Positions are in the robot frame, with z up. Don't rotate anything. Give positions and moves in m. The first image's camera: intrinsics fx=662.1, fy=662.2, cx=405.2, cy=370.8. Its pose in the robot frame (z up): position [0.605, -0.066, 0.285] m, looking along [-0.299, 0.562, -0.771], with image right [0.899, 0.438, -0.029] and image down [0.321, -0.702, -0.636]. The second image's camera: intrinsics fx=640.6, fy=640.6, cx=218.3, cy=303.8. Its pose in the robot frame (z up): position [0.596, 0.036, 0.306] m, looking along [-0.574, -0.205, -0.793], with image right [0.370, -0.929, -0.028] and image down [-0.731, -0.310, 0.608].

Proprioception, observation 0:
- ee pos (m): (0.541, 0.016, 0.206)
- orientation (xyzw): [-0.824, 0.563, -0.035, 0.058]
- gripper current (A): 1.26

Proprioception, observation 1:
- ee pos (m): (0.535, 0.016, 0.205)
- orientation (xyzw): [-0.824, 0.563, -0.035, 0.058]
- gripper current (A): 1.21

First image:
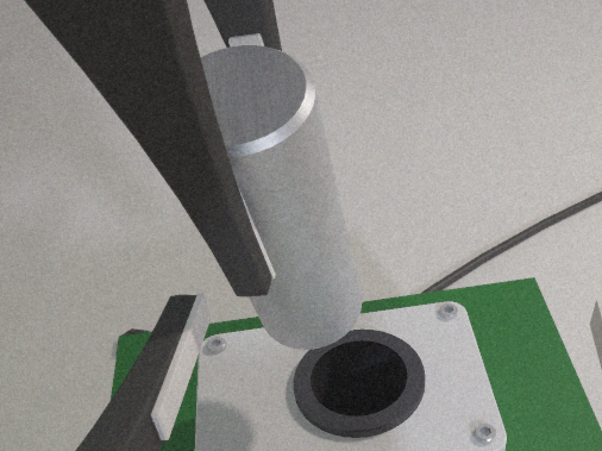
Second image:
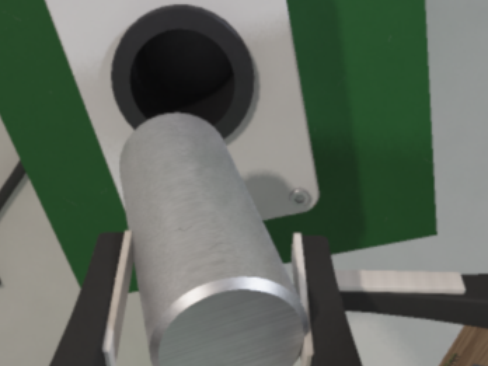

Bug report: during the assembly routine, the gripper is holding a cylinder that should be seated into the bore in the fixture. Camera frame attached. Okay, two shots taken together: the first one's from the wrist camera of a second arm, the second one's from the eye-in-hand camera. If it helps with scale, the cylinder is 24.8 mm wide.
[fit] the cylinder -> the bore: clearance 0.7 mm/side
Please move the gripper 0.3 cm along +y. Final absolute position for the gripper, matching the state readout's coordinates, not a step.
(0.535, 0.019, 0.205)
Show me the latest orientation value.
[-0.824, 0.563, -0.035, 0.058]
